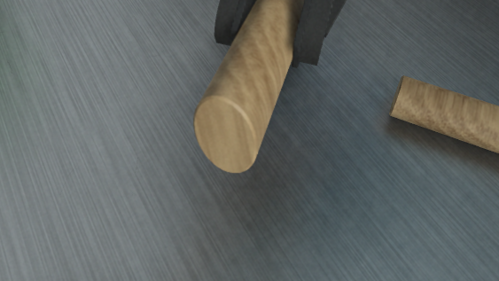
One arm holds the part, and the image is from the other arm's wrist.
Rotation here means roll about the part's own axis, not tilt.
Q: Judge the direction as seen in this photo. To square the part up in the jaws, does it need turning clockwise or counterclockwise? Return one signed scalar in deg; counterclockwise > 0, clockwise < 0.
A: -17
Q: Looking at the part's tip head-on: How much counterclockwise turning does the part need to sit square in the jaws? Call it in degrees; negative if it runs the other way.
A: -17
